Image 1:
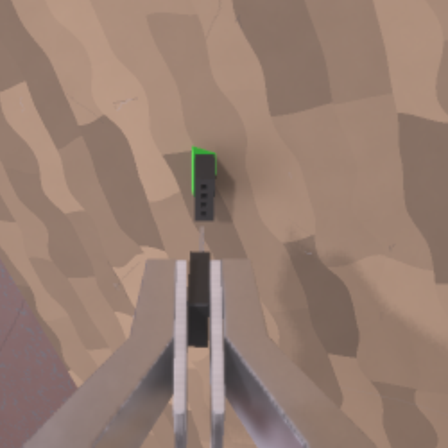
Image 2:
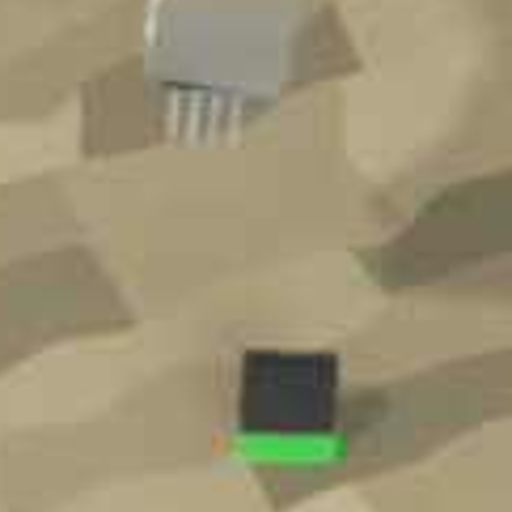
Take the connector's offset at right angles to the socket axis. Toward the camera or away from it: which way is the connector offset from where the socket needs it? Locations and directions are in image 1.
Toward

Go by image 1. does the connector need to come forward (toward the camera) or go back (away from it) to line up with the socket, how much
back, 13.0 mm

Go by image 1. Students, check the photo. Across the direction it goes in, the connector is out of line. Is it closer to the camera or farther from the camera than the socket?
Closer

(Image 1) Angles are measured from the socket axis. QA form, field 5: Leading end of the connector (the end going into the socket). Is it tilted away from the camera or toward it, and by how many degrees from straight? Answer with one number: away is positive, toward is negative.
-3°

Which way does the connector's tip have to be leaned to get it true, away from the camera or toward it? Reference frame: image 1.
Away

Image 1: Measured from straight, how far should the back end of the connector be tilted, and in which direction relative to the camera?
3°, toward the camera
